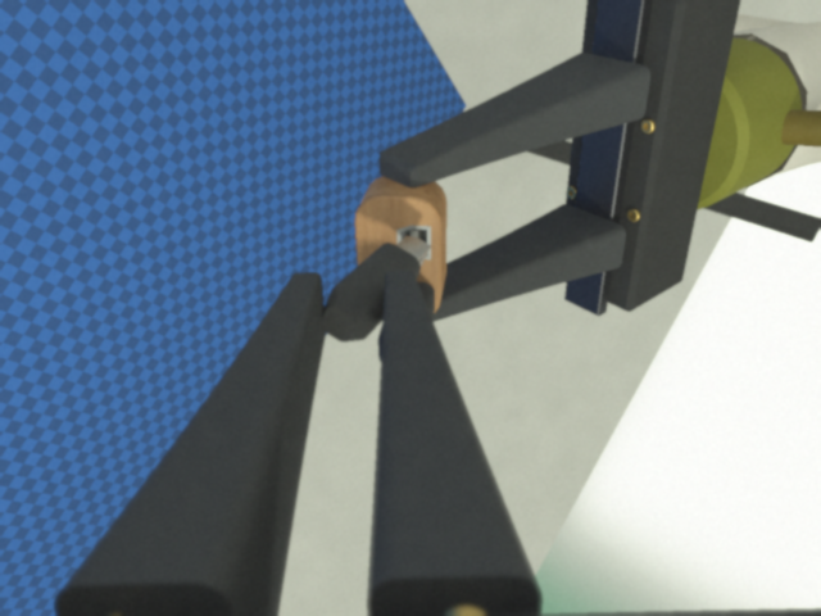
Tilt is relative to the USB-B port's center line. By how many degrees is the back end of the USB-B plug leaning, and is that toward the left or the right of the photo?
15°, toward the left.
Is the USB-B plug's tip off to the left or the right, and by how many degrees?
The right, 15°
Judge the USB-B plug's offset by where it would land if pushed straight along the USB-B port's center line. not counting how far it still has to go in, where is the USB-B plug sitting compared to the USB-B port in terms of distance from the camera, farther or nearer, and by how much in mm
nearer, 2.1 mm
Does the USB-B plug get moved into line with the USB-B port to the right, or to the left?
left
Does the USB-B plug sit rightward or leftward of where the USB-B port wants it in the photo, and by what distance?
Rightward, 0.7 mm
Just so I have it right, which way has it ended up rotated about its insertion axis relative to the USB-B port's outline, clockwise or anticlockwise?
Clockwise
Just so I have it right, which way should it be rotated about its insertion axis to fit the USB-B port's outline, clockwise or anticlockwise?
Anticlockwise
